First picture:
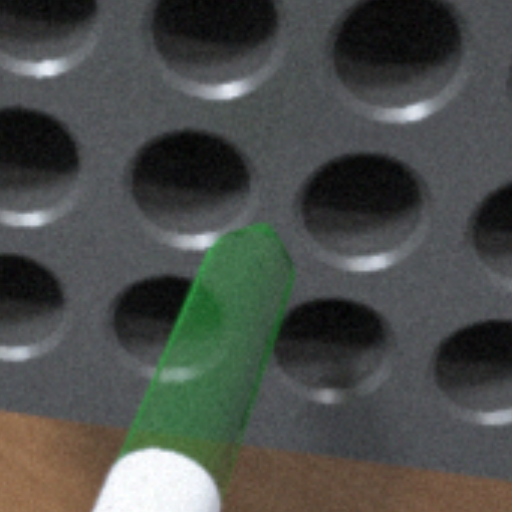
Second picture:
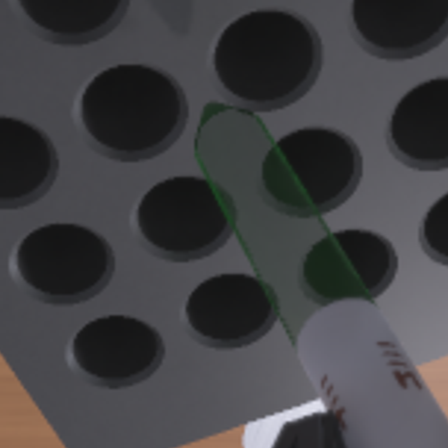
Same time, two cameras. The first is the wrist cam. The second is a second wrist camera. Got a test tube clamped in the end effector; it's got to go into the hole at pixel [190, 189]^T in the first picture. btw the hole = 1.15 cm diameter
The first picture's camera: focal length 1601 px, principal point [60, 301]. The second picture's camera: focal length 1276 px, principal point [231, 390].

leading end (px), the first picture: [263, 232]
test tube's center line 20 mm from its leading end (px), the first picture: [221, 344]
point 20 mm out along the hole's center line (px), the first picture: [180, 307]
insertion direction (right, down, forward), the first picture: [0.11, -0.56, 0.82]
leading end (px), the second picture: [211, 109]
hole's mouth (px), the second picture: [265, 60]
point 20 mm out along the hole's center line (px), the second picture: [290, 158]
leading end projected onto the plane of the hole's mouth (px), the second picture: [206, 82]
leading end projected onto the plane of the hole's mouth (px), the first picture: [263, 200]
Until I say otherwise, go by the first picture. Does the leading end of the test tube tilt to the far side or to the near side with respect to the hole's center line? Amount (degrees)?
3 degrees to the far side
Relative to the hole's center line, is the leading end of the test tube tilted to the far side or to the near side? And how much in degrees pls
3 degrees to the far side
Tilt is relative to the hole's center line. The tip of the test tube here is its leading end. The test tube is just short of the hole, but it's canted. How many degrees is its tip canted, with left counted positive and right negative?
-10°
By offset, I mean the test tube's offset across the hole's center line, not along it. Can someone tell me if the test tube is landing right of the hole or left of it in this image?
It's landing right of it.
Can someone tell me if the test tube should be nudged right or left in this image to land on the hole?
It should be nudged left.
